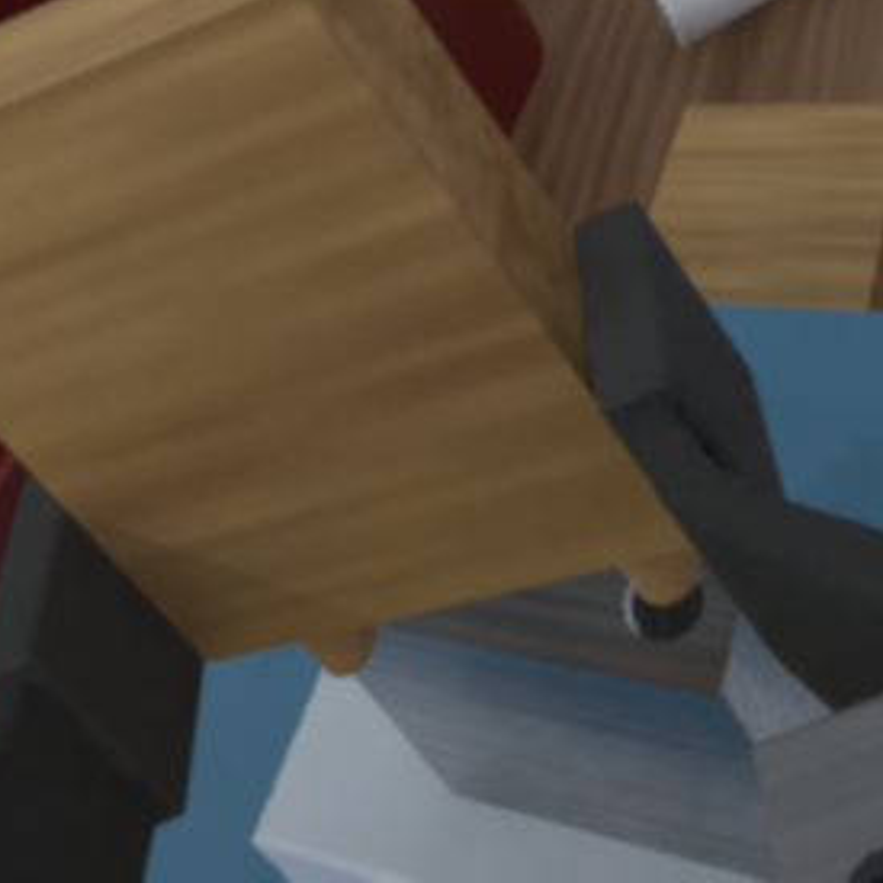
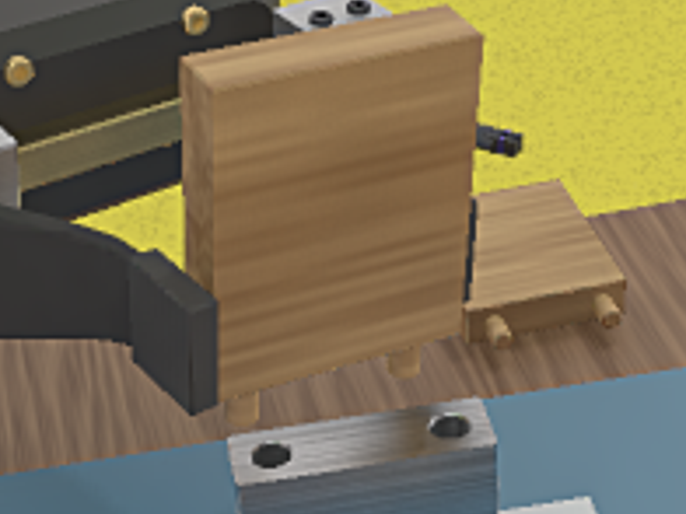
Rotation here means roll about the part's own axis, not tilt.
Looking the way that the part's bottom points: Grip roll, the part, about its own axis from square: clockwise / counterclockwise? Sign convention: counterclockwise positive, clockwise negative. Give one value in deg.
-9
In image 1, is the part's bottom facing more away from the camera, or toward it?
Away
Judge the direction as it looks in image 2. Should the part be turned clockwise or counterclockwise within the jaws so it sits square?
Counterclockwise
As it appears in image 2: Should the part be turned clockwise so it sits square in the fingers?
No
